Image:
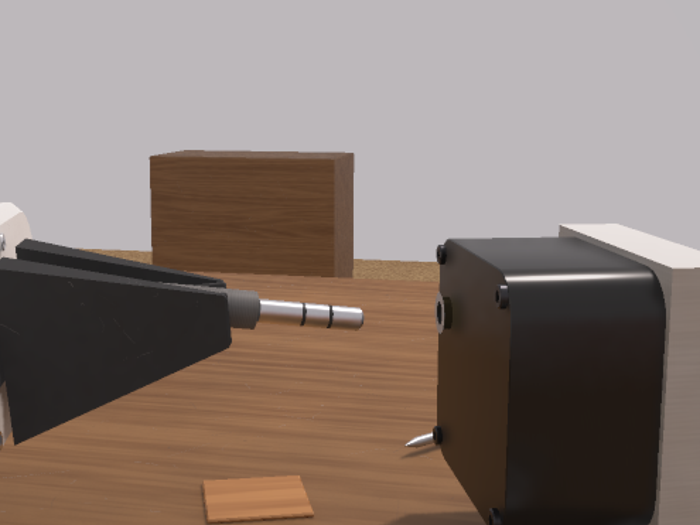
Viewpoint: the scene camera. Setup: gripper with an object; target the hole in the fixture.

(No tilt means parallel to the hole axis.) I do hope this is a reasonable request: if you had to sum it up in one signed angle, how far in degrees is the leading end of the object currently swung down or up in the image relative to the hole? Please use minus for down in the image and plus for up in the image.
-6°

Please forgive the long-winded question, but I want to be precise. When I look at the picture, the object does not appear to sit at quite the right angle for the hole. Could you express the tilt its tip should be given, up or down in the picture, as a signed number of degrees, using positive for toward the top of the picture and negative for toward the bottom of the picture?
+6°

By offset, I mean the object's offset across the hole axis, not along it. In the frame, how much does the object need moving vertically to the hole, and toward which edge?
1 mm, toward the top edge

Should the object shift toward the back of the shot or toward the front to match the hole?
Toward the back

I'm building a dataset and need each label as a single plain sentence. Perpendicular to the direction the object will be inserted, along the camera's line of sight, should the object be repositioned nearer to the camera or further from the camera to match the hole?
It should be repositioned further from the camera.

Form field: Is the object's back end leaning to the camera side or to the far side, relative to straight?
The back end leans 10° to the camera side.
